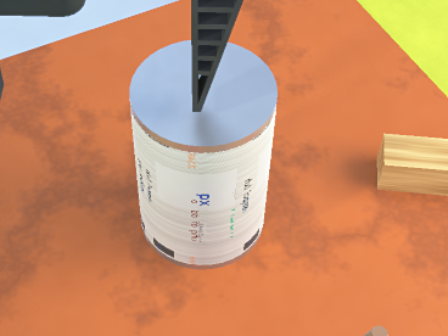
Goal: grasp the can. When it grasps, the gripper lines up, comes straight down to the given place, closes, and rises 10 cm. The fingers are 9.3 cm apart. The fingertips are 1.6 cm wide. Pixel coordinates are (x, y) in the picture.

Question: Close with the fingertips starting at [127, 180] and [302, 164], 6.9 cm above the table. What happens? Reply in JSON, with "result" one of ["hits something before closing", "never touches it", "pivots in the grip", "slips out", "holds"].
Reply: {"result": "holds"}
